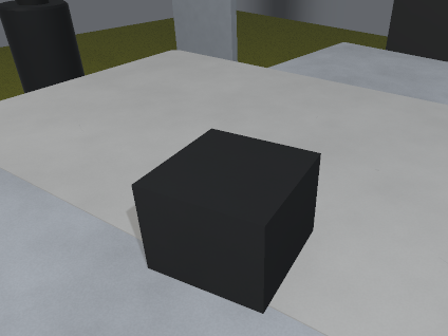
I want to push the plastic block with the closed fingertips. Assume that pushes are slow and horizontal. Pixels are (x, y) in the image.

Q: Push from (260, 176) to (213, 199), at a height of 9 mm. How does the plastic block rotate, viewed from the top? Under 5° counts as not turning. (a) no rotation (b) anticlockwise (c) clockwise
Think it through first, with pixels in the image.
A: In the image, it goes mostly left.
The center of mass is at (234, 210). Projected to the push's height, it's at (235, 232).
The push's line passes above the center of mass.
Pushing left, above the center of mass, turns it counterclockwise.
Answer: b
